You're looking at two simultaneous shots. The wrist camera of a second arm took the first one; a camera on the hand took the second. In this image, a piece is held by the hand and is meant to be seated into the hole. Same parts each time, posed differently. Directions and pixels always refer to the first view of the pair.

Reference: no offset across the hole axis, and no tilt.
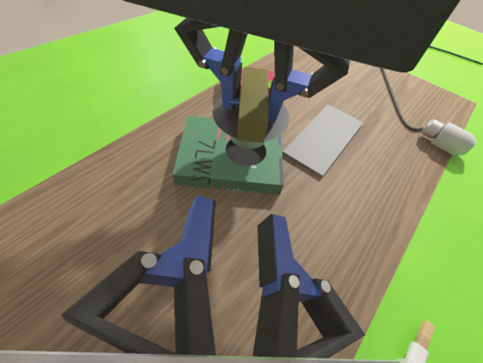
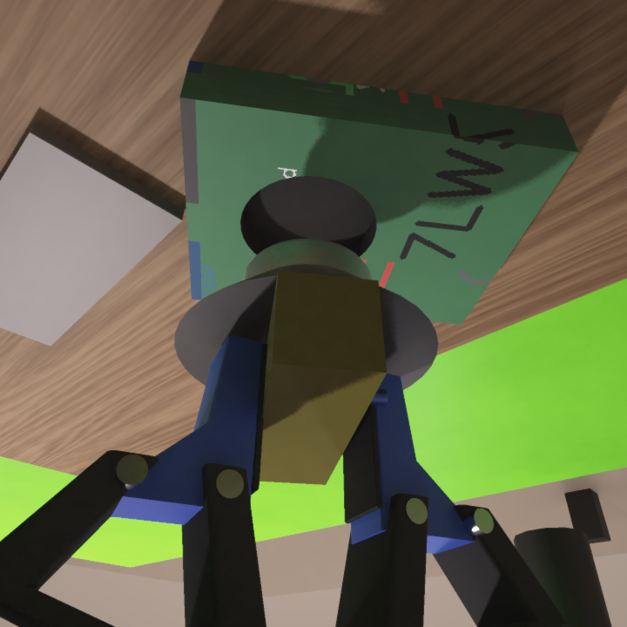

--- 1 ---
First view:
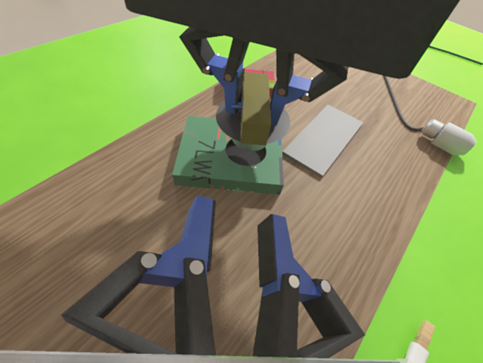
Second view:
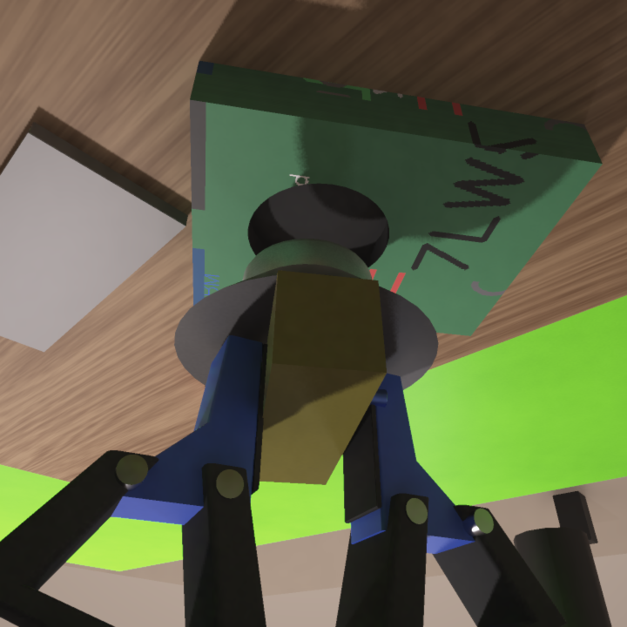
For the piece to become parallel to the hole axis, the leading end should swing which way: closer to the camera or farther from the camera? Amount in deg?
0 deg

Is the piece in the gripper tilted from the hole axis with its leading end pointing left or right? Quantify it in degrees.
0 deg
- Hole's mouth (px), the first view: x=246, y=149
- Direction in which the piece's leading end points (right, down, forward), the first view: [-0.09, 0.57, 0.81]
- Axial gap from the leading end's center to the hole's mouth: 11.3 mm
